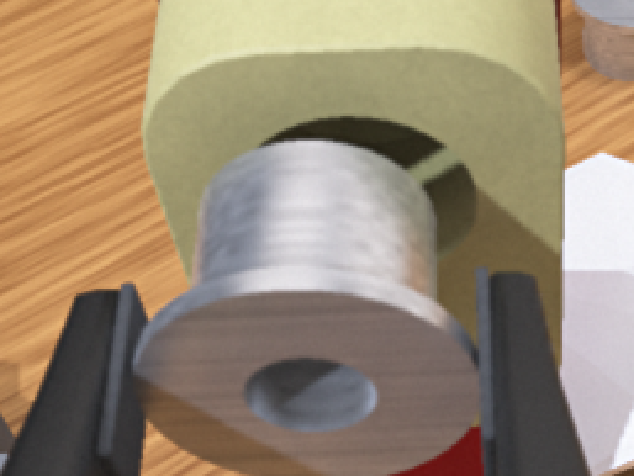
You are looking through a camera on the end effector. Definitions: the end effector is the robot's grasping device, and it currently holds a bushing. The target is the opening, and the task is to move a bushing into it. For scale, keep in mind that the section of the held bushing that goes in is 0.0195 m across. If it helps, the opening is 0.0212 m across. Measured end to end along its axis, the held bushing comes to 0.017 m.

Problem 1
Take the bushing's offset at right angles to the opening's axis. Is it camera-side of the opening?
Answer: Yes.
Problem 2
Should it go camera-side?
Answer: No.
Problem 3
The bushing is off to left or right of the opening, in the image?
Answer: Left
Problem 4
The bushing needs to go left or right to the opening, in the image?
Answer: Right
